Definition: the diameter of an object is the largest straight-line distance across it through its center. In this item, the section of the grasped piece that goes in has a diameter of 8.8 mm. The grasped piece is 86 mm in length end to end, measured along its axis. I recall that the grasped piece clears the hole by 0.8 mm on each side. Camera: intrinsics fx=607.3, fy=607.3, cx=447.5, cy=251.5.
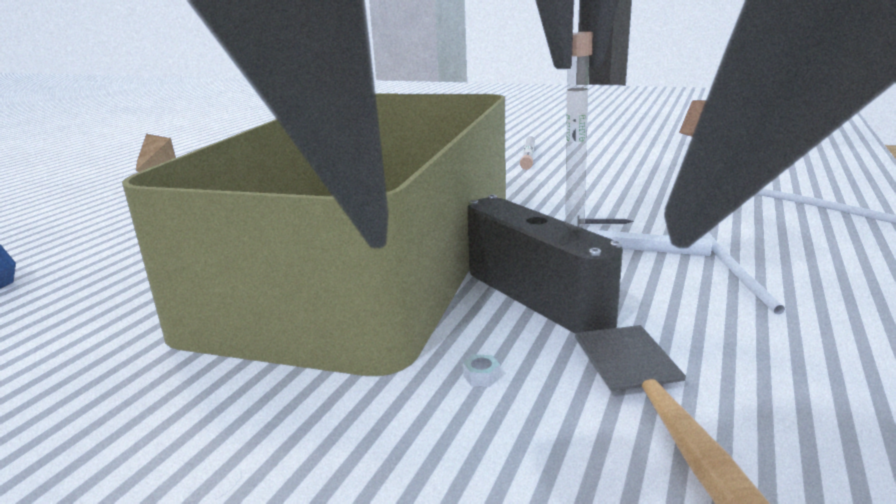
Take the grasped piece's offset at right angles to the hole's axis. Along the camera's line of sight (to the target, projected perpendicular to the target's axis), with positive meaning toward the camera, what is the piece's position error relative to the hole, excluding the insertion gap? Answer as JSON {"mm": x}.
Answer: {"mm": 12}
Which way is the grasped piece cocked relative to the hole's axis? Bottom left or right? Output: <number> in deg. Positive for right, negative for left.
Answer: 1
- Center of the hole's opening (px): (536, 220)
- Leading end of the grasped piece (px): (574, 230)
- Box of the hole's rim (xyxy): [526, 217, 547, 224]
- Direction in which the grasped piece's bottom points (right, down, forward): [0.07, 0.91, 0.41]
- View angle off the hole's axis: 69°
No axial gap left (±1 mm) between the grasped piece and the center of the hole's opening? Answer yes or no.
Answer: Yes
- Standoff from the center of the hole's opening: 0 mm
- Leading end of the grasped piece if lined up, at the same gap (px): (536, 220)
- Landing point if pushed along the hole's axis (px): (574, 230)
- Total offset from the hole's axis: 21 mm
